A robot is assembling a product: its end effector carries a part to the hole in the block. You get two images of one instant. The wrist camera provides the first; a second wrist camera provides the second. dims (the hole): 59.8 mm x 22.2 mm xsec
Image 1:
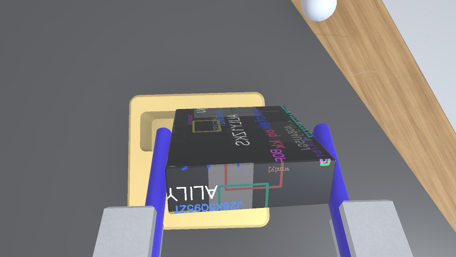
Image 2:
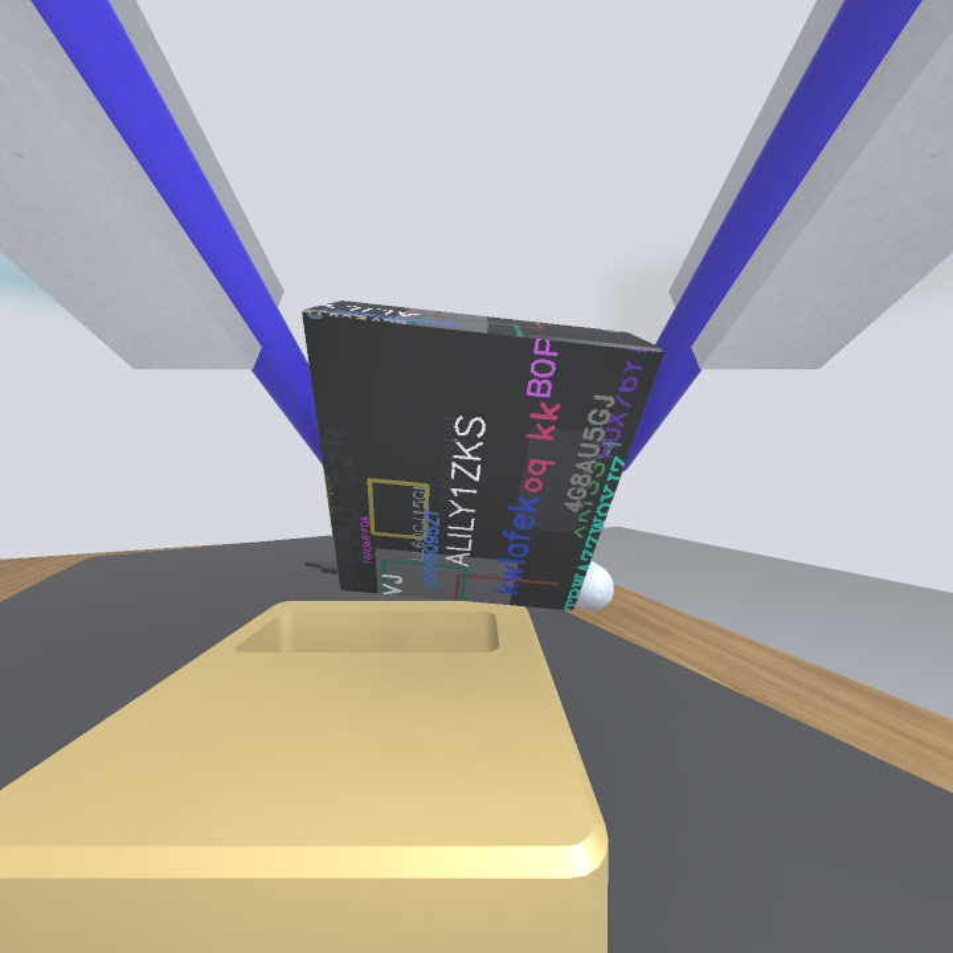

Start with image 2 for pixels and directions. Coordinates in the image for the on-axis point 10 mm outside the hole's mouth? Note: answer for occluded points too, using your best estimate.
[378, 589]
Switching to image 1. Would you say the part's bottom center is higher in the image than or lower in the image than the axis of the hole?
higher
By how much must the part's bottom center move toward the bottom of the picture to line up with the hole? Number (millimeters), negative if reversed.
1.6
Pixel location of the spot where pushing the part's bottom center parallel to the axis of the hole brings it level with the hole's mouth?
[231, 127]
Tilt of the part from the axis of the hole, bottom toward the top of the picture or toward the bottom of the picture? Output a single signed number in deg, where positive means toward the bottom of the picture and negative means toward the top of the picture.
-29
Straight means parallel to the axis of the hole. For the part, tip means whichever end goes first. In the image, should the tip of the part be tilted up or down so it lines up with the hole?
down
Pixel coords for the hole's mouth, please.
[194, 130]
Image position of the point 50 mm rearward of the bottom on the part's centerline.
[247, 172]
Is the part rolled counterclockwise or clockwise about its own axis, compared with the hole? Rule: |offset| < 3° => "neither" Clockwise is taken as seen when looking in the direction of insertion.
neither
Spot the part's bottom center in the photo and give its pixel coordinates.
[231, 123]
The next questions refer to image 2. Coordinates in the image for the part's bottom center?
[460, 574]
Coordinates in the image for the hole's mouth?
[378, 629]
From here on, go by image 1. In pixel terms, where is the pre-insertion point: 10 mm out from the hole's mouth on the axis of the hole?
[191, 127]
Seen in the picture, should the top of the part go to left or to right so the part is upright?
left
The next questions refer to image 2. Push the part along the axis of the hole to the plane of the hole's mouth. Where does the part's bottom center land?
[460, 627]
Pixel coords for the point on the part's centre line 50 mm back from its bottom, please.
[480, 376]
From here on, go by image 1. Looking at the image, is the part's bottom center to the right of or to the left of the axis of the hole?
right
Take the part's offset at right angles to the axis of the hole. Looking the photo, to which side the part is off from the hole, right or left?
Right
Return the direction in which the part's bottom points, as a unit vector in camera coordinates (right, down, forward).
[-0.11, -0.36, 0.93]
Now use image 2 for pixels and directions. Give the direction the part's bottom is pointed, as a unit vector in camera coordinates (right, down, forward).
[-0.10, 0.86, 0.51]
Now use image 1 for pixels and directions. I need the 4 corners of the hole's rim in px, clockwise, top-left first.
[140, 111], [247, 108], [248, 148], [139, 151]
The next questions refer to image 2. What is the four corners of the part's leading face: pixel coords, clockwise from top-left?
[362, 542], [560, 560], [572, 610], [341, 590]
